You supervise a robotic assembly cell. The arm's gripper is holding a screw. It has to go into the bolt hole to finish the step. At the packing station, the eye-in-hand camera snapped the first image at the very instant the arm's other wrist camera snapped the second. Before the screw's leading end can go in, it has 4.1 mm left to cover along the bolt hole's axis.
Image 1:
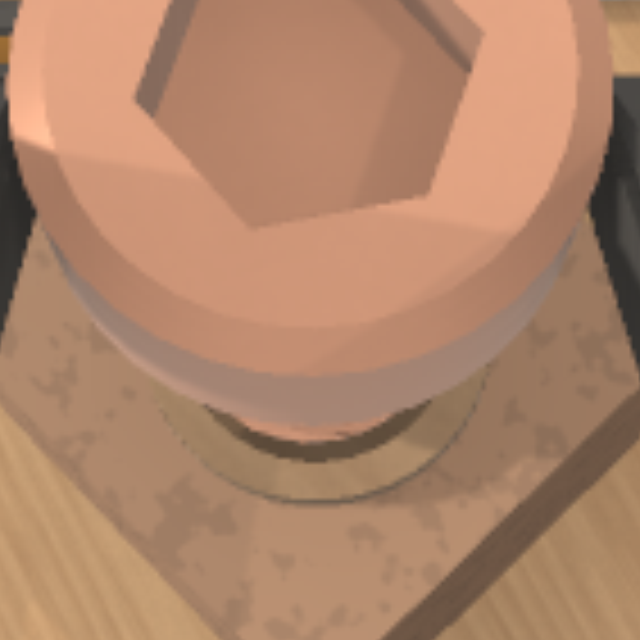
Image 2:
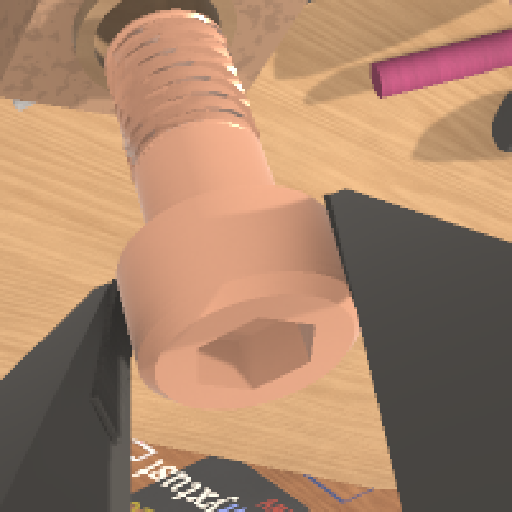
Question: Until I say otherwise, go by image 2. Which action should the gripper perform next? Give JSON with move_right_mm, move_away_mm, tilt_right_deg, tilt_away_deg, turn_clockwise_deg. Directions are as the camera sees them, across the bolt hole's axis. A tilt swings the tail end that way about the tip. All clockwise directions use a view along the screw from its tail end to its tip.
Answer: {"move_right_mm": -0.2, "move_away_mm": 0.0, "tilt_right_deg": 2, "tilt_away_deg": 1, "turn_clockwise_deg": 0}
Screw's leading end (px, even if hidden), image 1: x=311, y=313
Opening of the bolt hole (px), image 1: x=315, y=325
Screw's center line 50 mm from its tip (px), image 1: x=309, y=108
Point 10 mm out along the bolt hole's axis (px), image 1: x=311, y=293
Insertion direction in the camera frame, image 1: [0.07, 0.26, 0.96]
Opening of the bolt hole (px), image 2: x=157, y=36
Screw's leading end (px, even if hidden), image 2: x=164, y=53
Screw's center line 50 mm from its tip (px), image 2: x=242, y=310
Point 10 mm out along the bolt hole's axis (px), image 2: x=172, y=80
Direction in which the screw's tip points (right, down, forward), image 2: [-0.23, -0.79, 0.57]
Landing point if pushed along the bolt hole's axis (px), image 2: x=158, y=36
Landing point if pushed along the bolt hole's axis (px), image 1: x=313, y=325

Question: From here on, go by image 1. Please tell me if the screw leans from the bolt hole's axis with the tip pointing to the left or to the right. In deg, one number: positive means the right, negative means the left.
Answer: -2

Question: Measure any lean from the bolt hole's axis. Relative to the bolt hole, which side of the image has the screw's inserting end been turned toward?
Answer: Left
